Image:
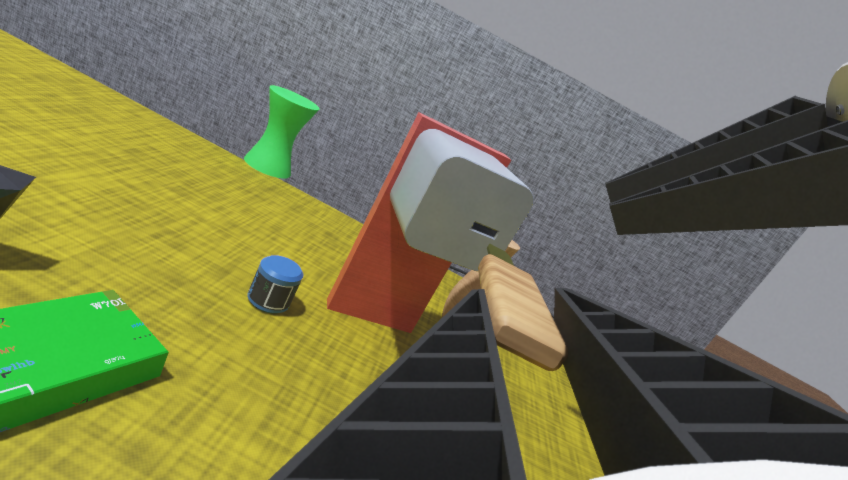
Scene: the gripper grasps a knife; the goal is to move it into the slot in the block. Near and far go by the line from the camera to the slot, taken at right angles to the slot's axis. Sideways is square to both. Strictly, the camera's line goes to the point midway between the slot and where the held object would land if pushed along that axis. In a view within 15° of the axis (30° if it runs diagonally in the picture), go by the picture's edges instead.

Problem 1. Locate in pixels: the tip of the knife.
(497, 248)
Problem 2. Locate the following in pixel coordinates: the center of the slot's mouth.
(484, 230)
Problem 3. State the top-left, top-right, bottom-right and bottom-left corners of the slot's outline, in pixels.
(475, 222), (498, 232), (494, 238), (471, 228)
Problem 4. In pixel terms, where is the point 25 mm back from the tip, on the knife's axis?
(502, 263)
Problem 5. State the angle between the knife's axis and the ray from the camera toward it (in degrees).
16
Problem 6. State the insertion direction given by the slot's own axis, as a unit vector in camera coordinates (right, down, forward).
[-0.20, -0.45, 0.87]
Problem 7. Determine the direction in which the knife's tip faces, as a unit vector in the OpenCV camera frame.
[0.07, -0.24, 0.97]
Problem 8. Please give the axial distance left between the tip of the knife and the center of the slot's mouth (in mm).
14.8
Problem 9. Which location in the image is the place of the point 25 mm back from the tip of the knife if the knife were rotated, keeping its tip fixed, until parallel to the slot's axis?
(516, 274)
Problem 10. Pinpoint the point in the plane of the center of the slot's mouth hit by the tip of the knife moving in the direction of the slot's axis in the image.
(487, 234)
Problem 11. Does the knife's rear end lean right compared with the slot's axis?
no
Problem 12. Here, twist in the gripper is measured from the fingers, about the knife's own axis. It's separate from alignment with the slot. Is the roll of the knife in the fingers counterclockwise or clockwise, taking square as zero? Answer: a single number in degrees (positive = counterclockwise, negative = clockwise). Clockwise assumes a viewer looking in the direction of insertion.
-30
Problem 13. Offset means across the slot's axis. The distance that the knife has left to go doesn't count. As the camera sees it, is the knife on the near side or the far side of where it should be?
the far side
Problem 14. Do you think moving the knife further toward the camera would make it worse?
No
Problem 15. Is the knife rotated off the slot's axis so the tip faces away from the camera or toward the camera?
away
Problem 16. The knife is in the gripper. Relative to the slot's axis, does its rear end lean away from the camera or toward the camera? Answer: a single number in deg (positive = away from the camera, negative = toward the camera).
-20
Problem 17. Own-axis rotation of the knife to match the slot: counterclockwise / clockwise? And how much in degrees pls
1° counterclockwise
